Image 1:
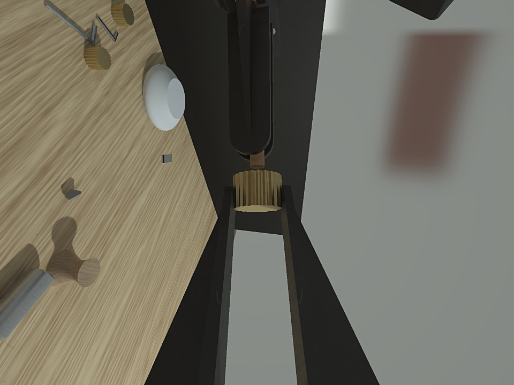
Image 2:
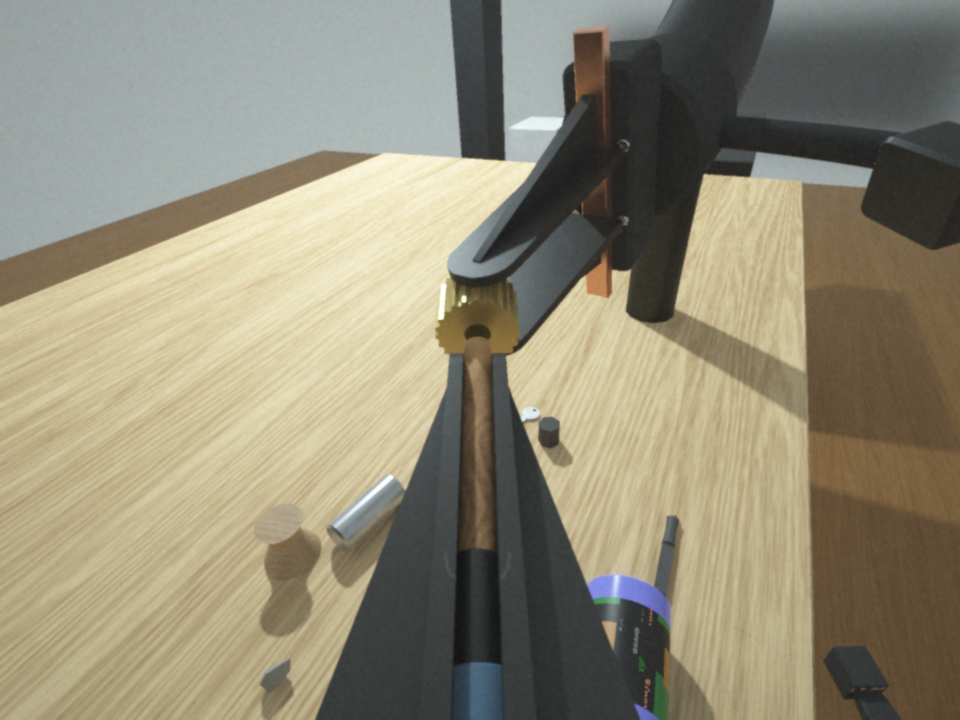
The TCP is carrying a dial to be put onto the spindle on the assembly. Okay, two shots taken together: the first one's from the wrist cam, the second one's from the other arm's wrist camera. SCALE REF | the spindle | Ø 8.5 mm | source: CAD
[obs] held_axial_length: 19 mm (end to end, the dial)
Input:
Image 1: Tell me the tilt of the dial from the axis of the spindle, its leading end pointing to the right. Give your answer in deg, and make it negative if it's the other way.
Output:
0
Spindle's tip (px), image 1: (257, 166)
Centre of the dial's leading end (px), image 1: (257, 176)
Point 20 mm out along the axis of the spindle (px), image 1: (257, 200)
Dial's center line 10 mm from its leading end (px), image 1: (257, 193)
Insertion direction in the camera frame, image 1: [-0.01, -0.98, 0.21]
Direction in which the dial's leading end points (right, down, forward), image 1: [-0.02, -0.98, 0.21]
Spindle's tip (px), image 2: (477, 346)
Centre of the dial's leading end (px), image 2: (477, 334)
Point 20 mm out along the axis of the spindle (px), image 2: (477, 308)
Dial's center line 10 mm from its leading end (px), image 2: (477, 315)
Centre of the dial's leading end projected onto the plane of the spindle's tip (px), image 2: (477, 346)
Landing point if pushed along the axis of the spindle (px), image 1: (257, 166)
